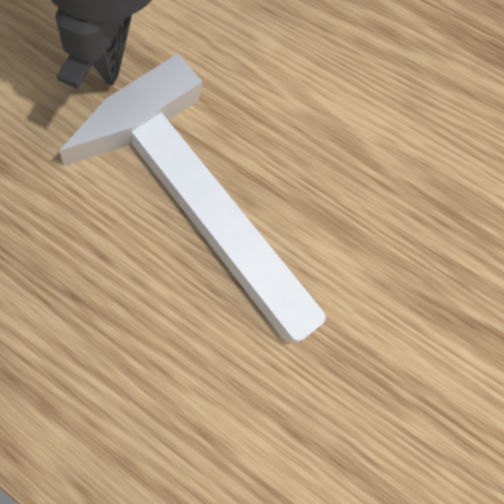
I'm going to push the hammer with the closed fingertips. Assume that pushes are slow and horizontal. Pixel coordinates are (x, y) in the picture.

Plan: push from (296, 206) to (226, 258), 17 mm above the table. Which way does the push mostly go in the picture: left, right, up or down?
left

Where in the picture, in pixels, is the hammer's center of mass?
(146, 119)

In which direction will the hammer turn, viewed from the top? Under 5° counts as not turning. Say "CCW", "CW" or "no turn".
CW
